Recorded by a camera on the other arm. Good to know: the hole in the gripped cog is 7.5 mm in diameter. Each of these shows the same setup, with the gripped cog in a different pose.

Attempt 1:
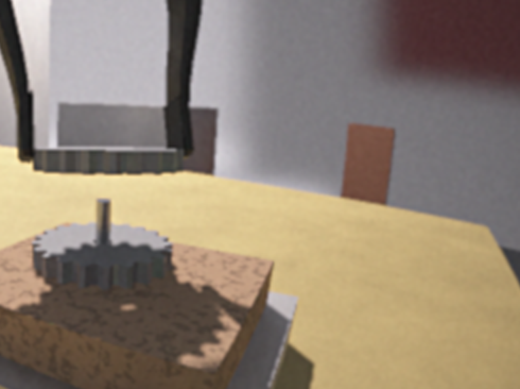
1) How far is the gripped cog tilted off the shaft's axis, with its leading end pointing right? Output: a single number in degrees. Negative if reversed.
1
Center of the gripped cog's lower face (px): [107, 170]
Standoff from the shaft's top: 12 mm

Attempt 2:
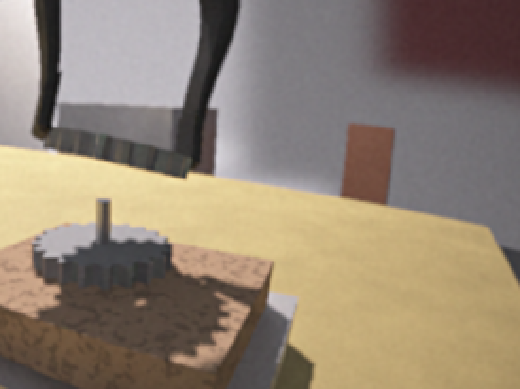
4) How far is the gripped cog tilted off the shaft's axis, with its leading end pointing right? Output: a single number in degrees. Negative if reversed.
-11
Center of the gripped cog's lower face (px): [115, 163]
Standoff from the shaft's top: 14 mm

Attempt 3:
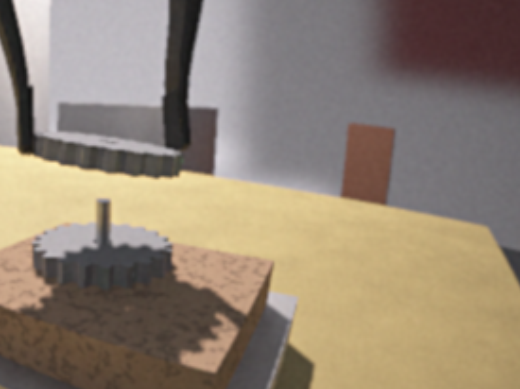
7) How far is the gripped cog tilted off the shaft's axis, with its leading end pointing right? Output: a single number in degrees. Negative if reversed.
-7
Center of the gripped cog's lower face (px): [105, 163]
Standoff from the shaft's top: 14 mm
